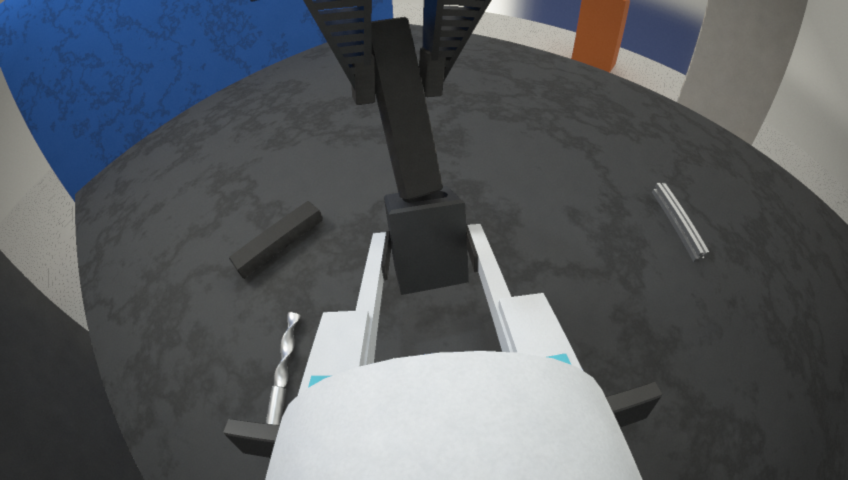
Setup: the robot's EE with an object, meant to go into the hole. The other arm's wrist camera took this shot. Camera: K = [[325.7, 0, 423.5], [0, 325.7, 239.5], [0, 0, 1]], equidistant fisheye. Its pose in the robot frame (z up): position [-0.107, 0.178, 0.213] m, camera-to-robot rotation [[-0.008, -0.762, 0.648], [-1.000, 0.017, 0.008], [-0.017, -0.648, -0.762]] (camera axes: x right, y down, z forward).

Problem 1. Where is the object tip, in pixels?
(421, 193)
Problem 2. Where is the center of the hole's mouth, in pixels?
(425, 196)
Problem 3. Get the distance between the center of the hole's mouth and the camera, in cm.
17.9 cm
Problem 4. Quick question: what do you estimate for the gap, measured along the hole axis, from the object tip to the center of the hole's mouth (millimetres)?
3.6 mm
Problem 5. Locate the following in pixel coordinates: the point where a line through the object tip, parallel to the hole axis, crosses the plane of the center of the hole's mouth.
(422, 199)
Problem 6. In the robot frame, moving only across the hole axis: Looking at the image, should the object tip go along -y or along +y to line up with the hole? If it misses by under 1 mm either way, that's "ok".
-y
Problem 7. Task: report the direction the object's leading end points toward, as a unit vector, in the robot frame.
[-0.41, -0.18, -0.89]
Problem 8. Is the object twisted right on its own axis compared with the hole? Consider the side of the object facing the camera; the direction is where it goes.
yes
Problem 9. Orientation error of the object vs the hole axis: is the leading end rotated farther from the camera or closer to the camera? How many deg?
farther, 1°
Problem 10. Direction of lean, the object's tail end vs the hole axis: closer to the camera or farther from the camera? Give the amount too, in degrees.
closer, 1°
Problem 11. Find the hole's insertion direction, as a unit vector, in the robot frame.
[-0.43, -0.08, -0.90]
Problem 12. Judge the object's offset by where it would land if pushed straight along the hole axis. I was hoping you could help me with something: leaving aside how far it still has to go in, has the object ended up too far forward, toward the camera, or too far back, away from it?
forward
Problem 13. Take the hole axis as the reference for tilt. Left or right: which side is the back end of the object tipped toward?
Left
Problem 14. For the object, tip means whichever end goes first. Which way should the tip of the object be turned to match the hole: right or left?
Left
